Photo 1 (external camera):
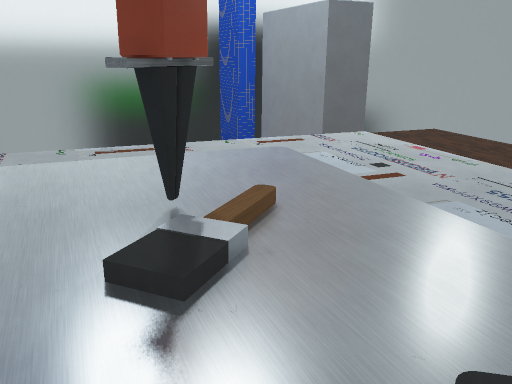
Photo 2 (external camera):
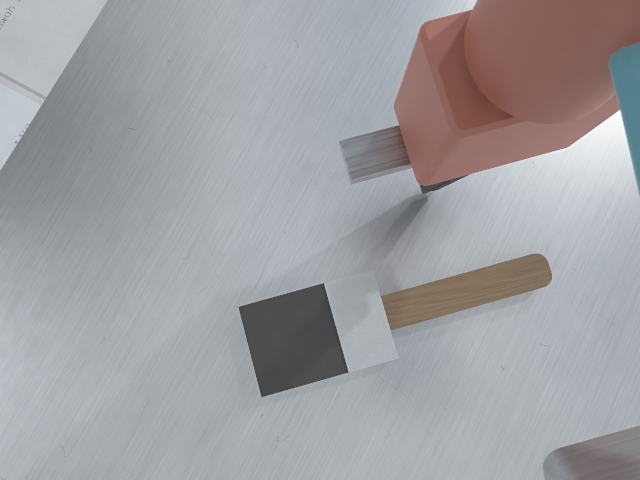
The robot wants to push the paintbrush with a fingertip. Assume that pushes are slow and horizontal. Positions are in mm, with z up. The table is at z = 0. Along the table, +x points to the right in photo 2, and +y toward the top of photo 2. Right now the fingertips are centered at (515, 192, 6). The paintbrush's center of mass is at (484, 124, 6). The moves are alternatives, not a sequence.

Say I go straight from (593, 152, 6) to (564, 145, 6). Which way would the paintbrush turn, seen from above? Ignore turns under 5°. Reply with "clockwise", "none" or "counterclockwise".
none

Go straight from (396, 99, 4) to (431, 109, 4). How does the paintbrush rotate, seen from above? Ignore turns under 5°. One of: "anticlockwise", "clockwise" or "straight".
straight

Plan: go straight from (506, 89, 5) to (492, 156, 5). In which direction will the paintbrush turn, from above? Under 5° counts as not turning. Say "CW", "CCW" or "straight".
CCW

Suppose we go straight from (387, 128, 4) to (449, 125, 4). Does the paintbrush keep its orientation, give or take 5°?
Yes.

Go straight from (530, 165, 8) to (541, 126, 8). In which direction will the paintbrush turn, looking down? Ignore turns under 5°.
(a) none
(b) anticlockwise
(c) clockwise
c

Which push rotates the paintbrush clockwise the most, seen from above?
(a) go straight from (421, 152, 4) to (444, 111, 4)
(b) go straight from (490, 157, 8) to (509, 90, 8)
(b)

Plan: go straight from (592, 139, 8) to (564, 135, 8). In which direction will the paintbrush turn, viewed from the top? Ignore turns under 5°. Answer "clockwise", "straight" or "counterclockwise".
straight

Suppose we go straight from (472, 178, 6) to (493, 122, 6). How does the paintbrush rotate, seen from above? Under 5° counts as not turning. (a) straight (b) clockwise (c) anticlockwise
b

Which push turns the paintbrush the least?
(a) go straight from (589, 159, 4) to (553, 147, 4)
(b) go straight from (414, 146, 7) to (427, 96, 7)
(a)
